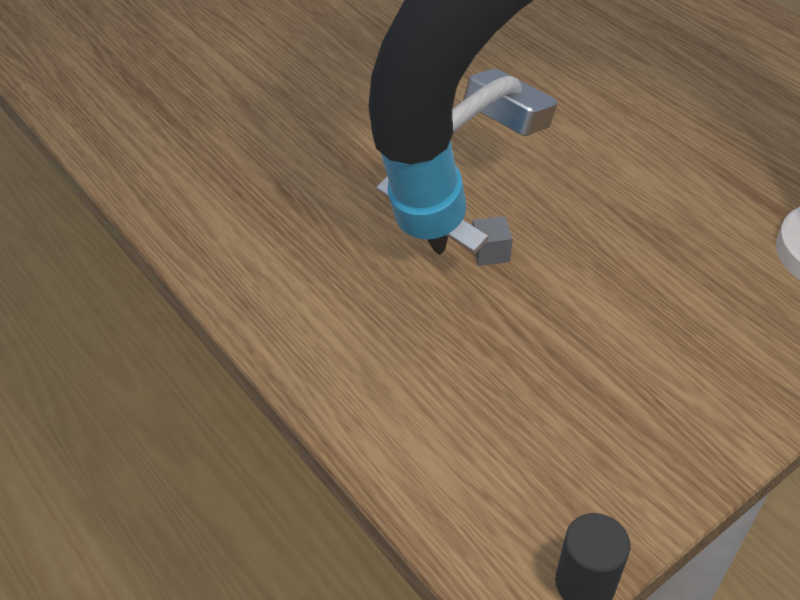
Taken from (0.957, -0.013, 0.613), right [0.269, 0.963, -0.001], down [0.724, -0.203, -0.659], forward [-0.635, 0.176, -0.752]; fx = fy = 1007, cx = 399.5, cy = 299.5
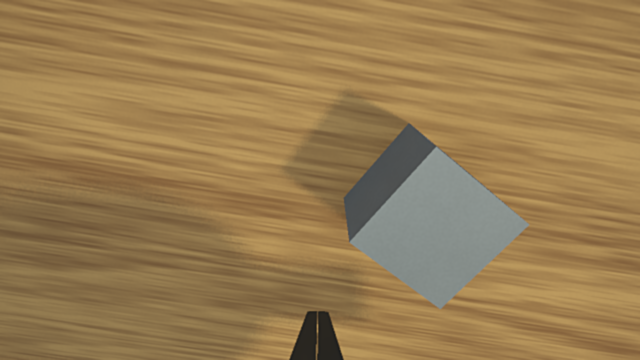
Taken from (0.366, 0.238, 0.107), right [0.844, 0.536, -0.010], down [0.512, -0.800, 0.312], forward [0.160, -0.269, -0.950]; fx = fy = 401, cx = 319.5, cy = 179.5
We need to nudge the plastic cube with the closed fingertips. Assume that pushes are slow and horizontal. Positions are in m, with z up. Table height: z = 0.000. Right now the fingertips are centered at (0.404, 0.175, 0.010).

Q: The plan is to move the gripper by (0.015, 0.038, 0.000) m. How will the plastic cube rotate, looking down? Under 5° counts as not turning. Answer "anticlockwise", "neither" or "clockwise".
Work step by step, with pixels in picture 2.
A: The push goes from (317, 317) to (441, 241).
In picture 2, it goes mostly right.
The center of mass is at (423, 209). Projected to the push's height, it's at (420, 203).
The push's line passes below the center of mass.
Pushing right, below the center of mass, turns it counterclockwise.
Answer: anticlockwise
